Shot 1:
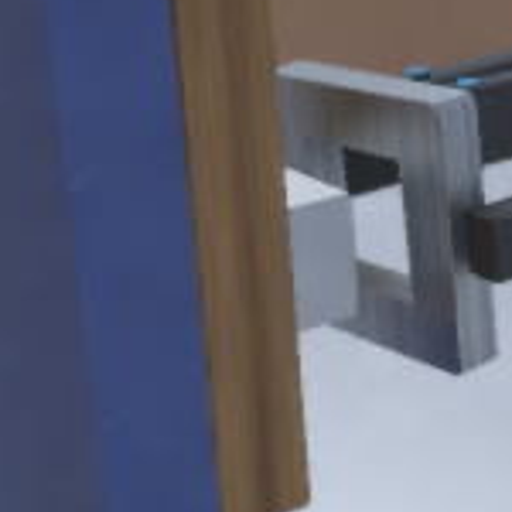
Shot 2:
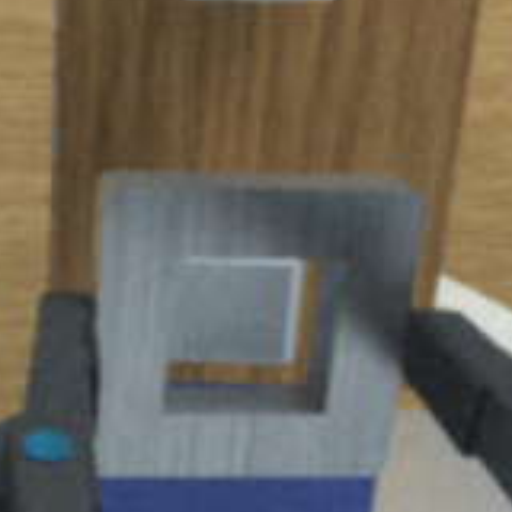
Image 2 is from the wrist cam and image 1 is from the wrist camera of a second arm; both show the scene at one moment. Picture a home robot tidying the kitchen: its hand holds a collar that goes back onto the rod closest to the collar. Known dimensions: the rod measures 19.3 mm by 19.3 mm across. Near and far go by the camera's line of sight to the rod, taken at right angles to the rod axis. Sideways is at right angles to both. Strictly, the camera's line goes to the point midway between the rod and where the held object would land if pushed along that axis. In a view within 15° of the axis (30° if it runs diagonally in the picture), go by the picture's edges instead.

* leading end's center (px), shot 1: (356, 218)
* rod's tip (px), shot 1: (327, 235)
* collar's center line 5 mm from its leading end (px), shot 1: (381, 209)
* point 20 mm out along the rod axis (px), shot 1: (431, 205)
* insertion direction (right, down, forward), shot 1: [-0.84, 0.21, -0.50]
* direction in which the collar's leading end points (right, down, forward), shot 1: [-0.78, 0.26, -0.57]
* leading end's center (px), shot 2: (235, 314)
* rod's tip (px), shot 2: (236, 311)
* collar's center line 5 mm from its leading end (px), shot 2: (246, 331)
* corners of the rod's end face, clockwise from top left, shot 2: (187, 262), (293, 265), (283, 358), (181, 355)
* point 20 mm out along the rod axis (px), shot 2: (267, 385)
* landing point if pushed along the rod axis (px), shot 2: (229, 299)
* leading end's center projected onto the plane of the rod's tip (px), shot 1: (331, 225)

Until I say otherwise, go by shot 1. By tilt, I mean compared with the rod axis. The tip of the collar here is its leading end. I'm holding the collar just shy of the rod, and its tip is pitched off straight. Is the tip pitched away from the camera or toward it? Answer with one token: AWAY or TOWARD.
TOWARD

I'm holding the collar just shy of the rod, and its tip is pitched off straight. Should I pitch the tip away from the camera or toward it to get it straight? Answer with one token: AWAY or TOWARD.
AWAY

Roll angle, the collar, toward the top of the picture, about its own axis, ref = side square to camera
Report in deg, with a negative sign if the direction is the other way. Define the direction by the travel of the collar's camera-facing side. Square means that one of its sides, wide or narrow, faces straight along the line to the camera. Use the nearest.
-23.8

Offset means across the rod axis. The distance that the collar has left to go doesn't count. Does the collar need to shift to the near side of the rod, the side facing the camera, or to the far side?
far

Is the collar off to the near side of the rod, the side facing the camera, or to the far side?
near

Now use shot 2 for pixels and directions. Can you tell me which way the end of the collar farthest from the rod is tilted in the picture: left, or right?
Right
